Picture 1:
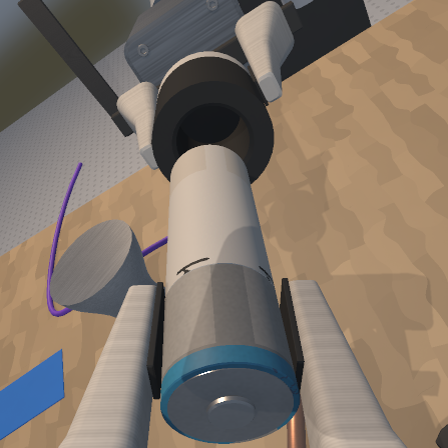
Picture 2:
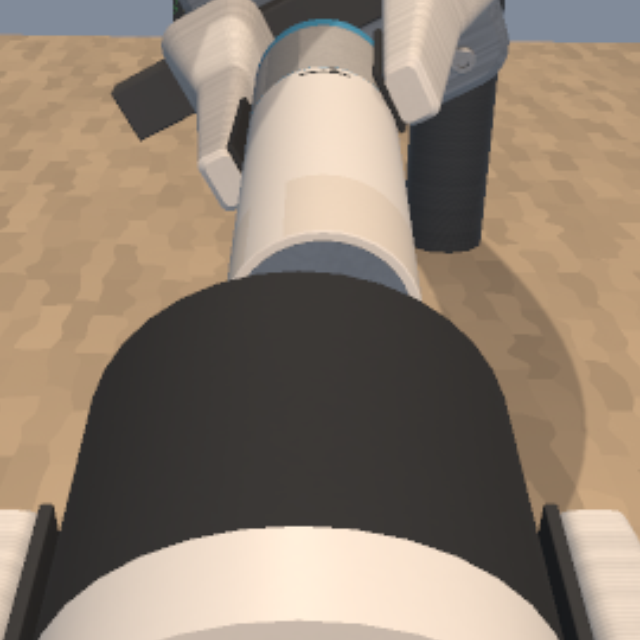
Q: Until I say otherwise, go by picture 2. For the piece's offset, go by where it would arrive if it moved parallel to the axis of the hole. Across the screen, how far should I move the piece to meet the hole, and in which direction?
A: 2.5 mm to the left

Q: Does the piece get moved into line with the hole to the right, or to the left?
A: left

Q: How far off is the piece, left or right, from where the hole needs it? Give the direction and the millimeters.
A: 2.5 mm right

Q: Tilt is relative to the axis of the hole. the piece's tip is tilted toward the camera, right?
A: yes

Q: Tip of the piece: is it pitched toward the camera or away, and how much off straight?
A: Toward, 2°

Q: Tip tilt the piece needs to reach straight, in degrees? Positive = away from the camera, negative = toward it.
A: +2°
